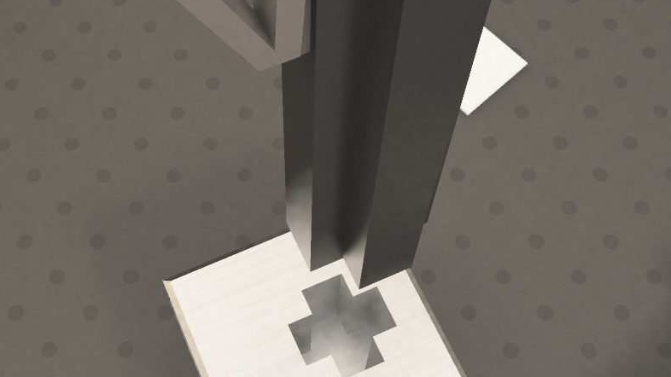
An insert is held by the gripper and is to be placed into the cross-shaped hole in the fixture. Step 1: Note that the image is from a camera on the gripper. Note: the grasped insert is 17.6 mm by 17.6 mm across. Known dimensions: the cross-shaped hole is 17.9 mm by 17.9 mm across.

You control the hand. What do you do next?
It's lined up and straight, so guide it straight in.
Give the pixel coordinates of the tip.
(356, 222)
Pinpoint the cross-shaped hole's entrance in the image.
(342, 325)
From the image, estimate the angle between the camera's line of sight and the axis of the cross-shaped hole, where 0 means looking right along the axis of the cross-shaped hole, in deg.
17°
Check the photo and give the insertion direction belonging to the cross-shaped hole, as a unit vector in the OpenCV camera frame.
[0.02, 0.46, 0.89]
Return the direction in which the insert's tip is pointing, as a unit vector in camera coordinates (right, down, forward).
[0.02, 0.46, 0.89]
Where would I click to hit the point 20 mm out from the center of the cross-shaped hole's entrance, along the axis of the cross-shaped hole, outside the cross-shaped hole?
(347, 290)
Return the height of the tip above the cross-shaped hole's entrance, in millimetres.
49.5 mm
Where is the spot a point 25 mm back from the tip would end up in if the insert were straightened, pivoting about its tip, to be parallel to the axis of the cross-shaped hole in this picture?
(368, 140)
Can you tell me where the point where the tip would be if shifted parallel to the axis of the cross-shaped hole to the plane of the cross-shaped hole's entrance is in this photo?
(342, 325)
